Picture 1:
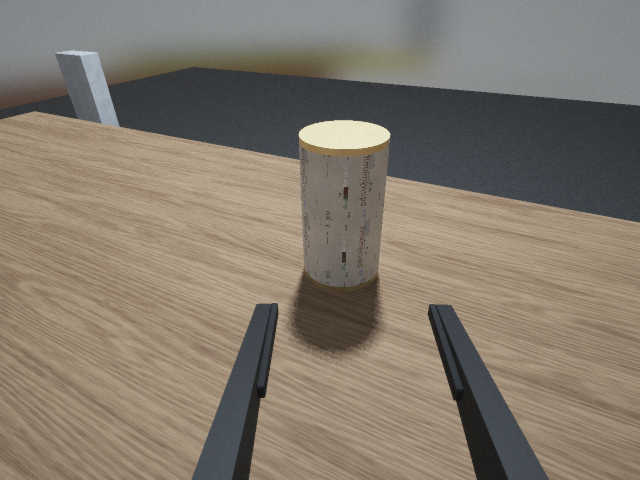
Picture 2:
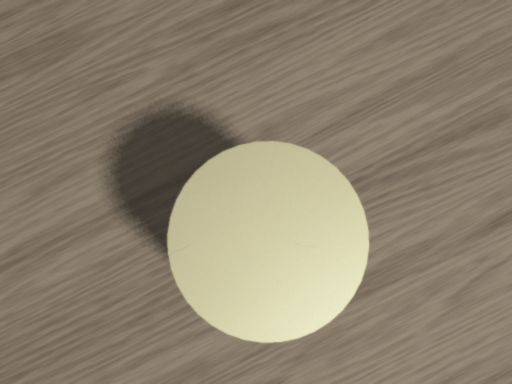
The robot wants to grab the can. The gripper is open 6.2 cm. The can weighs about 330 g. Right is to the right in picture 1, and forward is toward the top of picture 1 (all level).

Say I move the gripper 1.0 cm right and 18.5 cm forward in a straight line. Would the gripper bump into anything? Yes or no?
Yes
